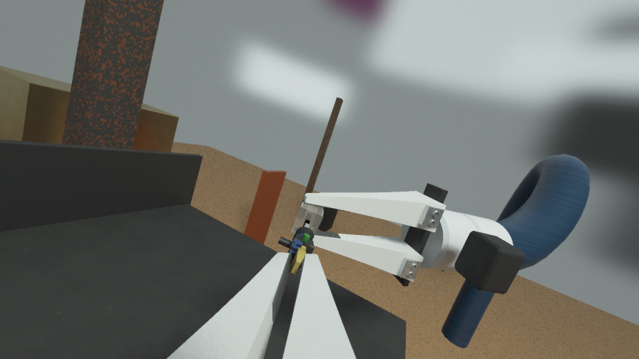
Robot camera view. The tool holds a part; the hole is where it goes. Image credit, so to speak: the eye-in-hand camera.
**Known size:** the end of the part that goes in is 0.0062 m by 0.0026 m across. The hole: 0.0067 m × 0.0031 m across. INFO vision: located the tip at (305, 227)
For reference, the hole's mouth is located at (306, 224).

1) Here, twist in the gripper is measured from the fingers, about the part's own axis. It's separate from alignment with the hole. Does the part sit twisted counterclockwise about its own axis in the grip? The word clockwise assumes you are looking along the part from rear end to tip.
No

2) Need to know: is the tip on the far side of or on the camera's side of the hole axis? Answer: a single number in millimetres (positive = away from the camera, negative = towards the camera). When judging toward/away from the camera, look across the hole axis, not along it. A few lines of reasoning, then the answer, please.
Tip at (305, 227), hole at (306, 224)
Gap along the axis ≈ 10.3 mm
Pushed straight in, it lands at (306, 222)
Its miss has a component of 2.0 px towards the camera
Scale that way ≈ 1.39 px/mm
Offset = 2.0 / 1.39 = 1.4 mm
Final answer: -1.4

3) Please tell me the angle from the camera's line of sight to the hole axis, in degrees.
20 degrees

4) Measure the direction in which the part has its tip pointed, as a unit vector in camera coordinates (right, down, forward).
[0.03, -0.15, 0.99]

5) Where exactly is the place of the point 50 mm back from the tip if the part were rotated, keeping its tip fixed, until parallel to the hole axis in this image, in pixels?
(296, 266)
